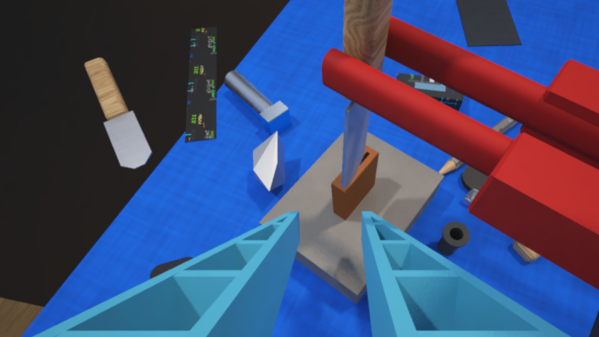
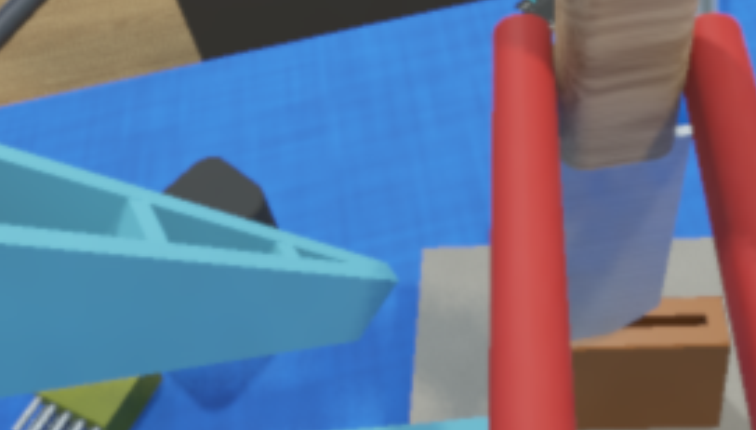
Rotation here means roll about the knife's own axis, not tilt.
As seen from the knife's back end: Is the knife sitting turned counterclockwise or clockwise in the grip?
Counterclockwise
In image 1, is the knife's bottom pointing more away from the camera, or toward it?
Away
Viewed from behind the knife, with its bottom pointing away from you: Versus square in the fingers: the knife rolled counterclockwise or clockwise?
Counterclockwise
